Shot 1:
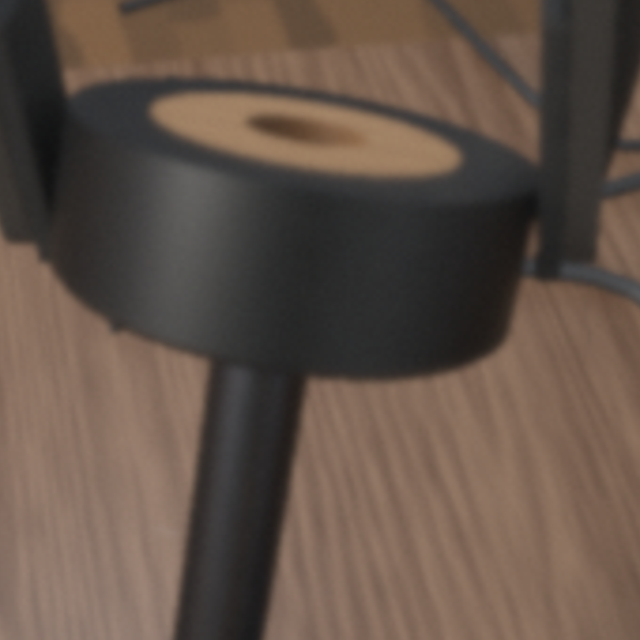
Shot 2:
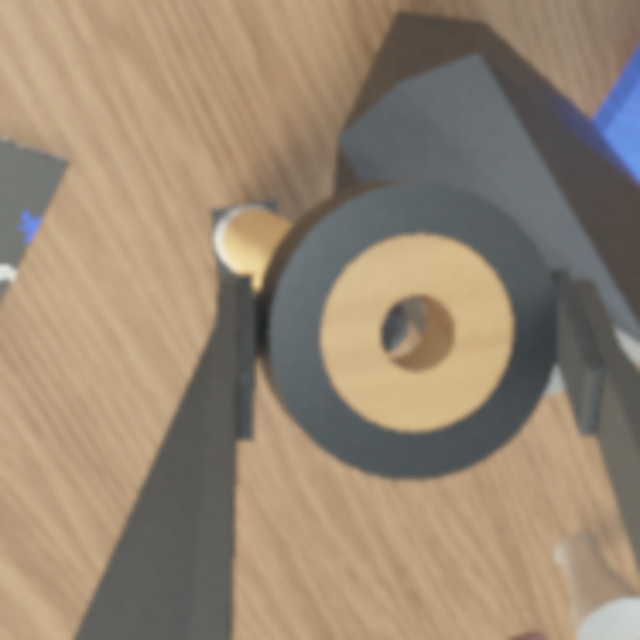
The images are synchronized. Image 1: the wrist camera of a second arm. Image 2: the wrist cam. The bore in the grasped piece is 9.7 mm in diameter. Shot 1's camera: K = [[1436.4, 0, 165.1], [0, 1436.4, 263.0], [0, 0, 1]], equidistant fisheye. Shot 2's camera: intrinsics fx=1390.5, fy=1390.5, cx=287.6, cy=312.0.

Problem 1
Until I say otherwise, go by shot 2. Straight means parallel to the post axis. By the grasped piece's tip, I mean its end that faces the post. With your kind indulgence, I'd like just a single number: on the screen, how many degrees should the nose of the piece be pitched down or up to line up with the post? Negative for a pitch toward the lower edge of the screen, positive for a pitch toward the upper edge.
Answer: +2°
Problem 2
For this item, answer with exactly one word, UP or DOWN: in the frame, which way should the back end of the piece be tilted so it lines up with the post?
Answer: DOWN
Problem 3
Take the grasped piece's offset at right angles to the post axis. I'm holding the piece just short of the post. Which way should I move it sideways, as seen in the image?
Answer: Left.
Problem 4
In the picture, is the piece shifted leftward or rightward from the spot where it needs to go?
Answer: It's shifted rightward.
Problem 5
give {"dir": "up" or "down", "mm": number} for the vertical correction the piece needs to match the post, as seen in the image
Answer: {"dir": "down", "mm": 1}
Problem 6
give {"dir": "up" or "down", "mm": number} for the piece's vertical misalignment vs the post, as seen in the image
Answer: {"dir": "up", "mm": 1}
